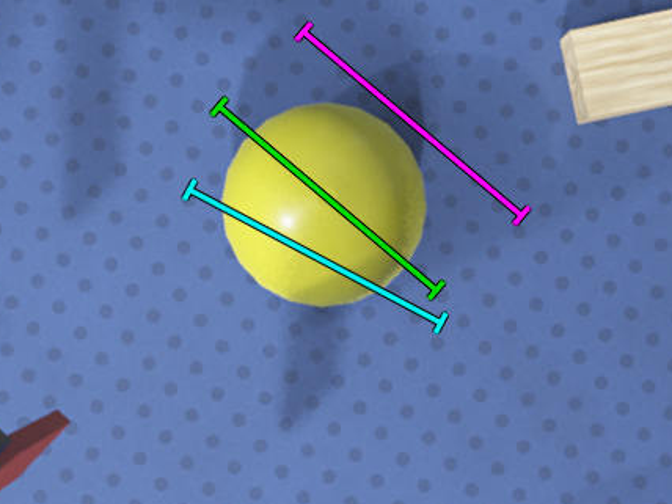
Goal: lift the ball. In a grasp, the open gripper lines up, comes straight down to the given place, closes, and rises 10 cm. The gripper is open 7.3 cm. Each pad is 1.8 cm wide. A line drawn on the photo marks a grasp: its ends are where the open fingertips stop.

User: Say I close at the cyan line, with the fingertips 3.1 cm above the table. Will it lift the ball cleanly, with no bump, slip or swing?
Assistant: Yes.
